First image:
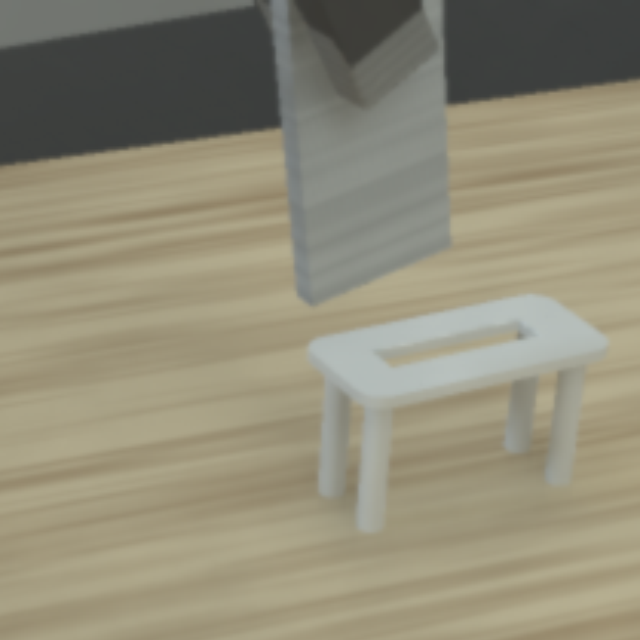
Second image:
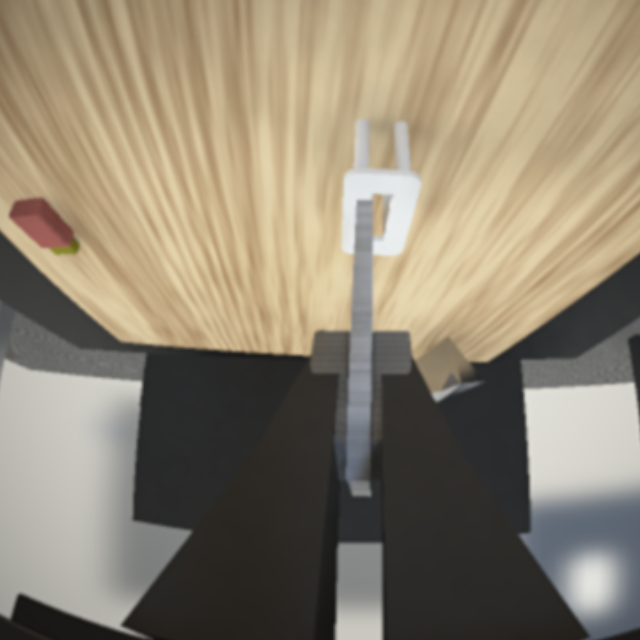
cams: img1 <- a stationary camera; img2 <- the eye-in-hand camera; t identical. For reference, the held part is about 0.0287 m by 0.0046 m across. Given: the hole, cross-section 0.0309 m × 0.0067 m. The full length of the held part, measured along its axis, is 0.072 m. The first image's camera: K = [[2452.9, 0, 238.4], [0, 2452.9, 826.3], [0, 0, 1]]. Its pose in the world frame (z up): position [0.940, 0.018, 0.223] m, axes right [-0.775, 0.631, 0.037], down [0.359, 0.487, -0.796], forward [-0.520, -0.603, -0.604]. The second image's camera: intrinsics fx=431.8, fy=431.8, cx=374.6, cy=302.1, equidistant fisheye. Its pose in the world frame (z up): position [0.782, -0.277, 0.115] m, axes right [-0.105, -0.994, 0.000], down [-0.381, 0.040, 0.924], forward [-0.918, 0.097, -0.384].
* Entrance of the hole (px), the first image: (456, 342)
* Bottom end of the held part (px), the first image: (374, 272)
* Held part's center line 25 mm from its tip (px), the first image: (366, 135)
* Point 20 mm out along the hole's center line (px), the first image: (467, 237)
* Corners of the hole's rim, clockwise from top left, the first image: (373, 350), (518, 319), (539, 334), (392, 366)
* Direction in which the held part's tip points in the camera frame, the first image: [0.09, 0.73, 0.67]
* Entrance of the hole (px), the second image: (378, 219)
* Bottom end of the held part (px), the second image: (365, 233)
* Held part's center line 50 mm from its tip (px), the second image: (361, 398)
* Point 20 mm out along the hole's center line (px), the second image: (378, 268)
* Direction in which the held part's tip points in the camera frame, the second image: [0.01, -0.85, 0.52]
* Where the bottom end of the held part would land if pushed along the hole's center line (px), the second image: (366, 180)
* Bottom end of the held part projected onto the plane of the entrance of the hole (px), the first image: (366, 380)

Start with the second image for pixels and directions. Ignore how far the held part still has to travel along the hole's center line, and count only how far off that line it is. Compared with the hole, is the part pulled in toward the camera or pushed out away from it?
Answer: Pulled in

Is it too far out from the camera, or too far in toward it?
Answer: Too far in toward the camera, 23 mm.

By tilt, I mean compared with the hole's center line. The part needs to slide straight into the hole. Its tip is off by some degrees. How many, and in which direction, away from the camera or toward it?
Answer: 9 degrees, away from the camera.

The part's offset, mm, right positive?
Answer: -4 mm

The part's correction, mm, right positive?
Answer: 4 mm

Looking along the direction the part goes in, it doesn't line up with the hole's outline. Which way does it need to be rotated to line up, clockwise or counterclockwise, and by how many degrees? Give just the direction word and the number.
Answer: clockwise 5

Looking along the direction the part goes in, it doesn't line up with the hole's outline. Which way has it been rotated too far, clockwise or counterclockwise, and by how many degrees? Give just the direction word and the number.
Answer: counterclockwise 5

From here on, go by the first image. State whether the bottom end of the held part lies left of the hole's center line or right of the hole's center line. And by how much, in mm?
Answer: Left, 15 mm

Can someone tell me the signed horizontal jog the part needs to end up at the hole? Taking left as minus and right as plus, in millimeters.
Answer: +15 mm

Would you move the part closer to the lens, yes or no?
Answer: No
